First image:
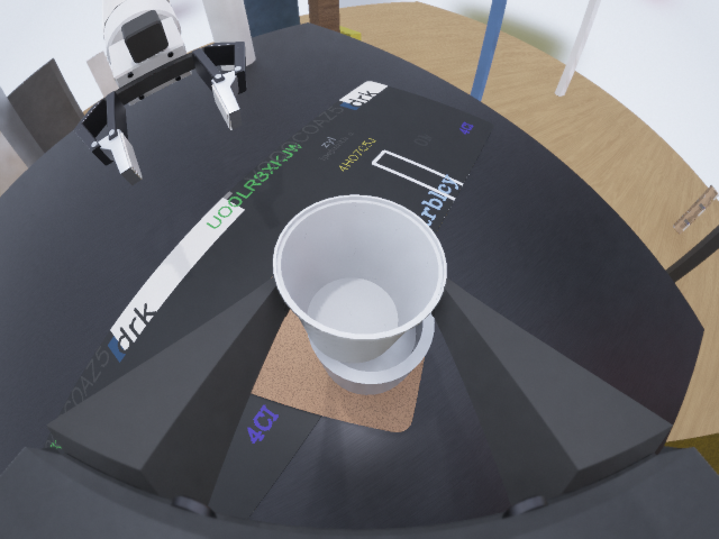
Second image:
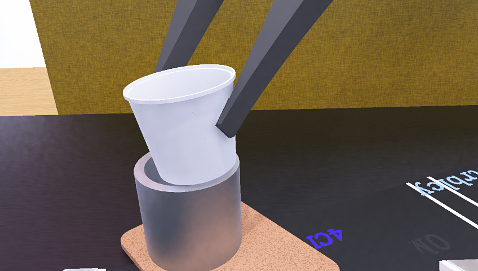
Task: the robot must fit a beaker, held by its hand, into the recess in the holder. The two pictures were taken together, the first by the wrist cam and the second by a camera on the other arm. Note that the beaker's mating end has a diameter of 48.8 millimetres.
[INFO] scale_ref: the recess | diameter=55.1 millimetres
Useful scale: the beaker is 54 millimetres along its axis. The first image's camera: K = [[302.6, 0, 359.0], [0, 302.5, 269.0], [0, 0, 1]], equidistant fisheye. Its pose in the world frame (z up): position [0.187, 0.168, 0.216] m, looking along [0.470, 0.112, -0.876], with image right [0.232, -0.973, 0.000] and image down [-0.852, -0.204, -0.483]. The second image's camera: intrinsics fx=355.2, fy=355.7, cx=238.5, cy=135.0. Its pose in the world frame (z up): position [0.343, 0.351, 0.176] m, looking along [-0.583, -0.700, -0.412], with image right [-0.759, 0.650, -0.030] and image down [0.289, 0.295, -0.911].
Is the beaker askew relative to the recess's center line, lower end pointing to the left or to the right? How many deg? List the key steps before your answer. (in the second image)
Lower end at (197, 163)
50 mm back along its center line: (181, 87)
If it were straight, that would be at (190, 86)
The difference has a component of 9.6 px to the left
At about 1.77 px/mm, that's 9.6 / 1.77 = 5.4 mm
Its rear end leans asin(5.4 / 50) = 6° that way, so its lower end points to the right
So: Right, 6°
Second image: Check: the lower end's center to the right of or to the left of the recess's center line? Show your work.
Lower end at (197, 163), recess at (187, 163)
Gap along the axis ≈ 2.8 mm
Pushed straight in, it lands at (198, 167)
Its miss has a component of 10.2 px to the right
Scale that way ≈ 1.58 px/mm
Offset = 10.2 / 1.58 = 6.5 mm
So: Right
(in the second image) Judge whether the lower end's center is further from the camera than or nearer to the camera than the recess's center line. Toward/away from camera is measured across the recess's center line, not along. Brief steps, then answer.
The second image: lower end at (197, 163), recess at (187, 163)
The first image: lower end at (352, 317), recess at (370, 319)
Let g be the gap along the axis, d the offset away from the second image's camera, and s the offset to the right in the second image
s ≈ 6.5 mm
In the second image it looks -0.8 mm out along the axis: 0.88 g + 0.47 d - 0.01 s = -0.8
In the first image it looks -9.4 mm across the axis (right is positive): 0.79 d - 0.62 s = -9.4
Solving: g = 2.8 mm, d = -6.8 mm
So: Nearer
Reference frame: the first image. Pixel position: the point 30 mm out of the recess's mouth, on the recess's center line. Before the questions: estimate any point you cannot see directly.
(373, 296)
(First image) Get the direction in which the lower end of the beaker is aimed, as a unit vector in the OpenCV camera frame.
[-0.08, 0.55, 0.83]
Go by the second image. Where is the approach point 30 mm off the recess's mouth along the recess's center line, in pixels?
(183, 120)
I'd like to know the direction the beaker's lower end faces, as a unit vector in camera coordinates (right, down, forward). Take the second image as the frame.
[0.14, 0.90, 0.42]
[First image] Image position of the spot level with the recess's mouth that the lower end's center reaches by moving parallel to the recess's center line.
(352, 319)
